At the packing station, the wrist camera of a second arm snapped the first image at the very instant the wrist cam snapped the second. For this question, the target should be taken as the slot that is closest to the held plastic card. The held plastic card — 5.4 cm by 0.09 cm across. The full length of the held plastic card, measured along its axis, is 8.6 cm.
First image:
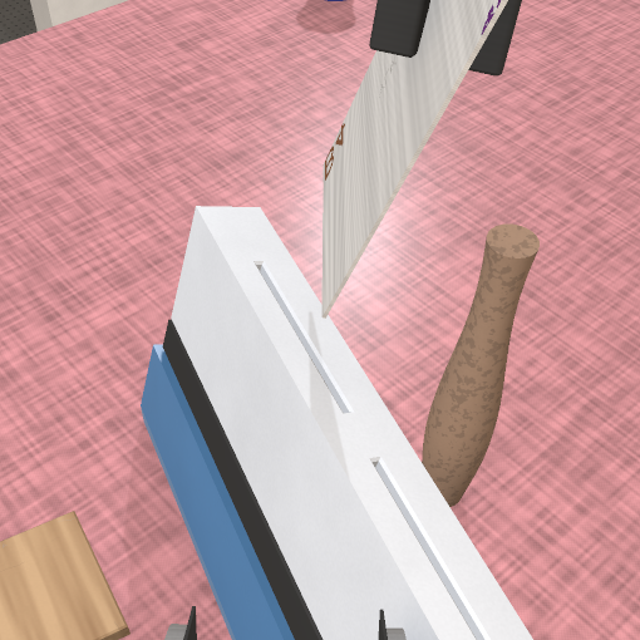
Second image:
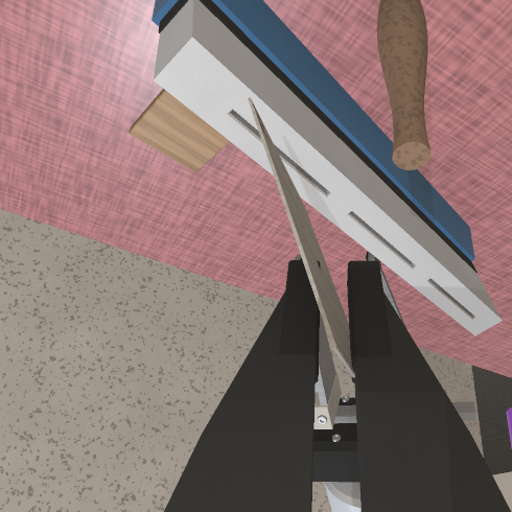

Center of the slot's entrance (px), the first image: (300, 331)
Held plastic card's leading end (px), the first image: (324, 236)
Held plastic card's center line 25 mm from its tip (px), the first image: (366, 153)
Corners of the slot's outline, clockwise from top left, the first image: (257, 264), (263, 264), (349, 408), (343, 409)
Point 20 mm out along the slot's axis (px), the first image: (324, 265)
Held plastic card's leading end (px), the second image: (279, 159)
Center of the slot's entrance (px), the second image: (284, 157)
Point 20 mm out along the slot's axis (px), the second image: (291, 188)
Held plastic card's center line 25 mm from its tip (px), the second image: (298, 210)
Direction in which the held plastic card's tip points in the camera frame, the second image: [-0.29, -0.77, 0.57]
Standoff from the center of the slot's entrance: 19.6 mm
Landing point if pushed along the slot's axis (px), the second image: (273, 129)
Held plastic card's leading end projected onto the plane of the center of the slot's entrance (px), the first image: (301, 300)
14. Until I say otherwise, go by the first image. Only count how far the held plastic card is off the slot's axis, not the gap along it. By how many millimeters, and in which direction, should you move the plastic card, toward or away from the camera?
12.6 mm toward the camera
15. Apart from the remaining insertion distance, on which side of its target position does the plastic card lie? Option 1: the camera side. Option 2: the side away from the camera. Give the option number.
2
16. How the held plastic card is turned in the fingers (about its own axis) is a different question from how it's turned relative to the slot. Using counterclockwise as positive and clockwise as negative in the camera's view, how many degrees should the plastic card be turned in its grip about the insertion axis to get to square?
-16°
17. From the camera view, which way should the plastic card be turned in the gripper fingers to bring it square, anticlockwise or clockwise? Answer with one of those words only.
clockwise
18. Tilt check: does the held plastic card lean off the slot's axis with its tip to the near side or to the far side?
Far side
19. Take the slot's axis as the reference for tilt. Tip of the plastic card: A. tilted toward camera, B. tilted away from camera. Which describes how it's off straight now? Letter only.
B
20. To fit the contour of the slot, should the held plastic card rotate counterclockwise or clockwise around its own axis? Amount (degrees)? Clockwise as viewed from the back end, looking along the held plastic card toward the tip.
Counterclockwise, 23°
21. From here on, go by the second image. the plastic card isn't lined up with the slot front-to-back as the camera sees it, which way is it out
forward, toward the camera
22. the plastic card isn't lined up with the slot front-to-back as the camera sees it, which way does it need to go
back, away from the camera
